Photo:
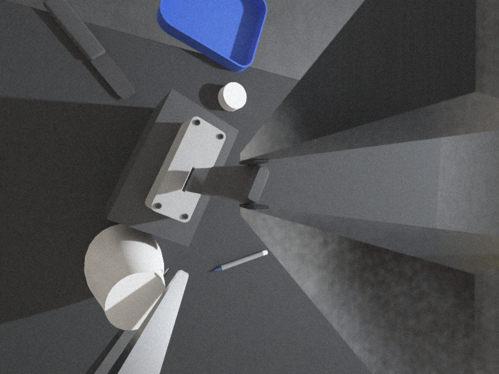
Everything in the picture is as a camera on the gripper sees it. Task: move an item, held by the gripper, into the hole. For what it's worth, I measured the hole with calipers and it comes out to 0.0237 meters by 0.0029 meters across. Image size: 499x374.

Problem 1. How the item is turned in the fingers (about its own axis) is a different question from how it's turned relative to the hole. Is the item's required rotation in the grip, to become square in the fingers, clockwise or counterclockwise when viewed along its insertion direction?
Counterclockwise
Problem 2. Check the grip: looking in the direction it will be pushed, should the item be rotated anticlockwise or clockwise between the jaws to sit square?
It should be rotated anticlockwise between the jaws.
